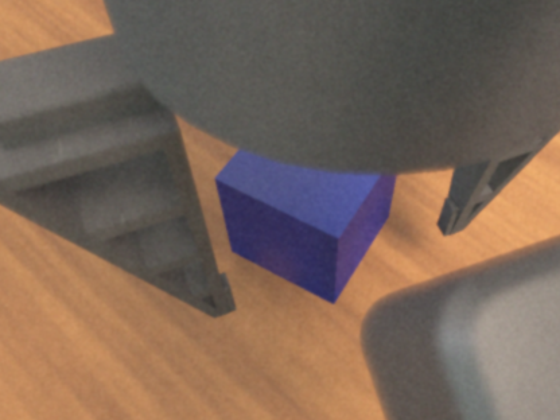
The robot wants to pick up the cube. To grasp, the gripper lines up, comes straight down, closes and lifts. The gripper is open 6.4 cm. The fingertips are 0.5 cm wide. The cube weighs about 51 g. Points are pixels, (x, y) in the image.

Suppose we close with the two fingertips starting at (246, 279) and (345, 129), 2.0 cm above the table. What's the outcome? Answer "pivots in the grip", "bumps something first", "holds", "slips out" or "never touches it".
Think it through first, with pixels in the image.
Way in: clear.
The fingers overlap it by 1.9 cm from their tips.
Width at the pads: 3.8 cm
Once gripped, the pads press on it head-on.
Weight: about 51 g
Center of mass: (311, 199), 0.3 cm horizontally from the middle of where it's gripped
The pads can hold that.
Answer: holds
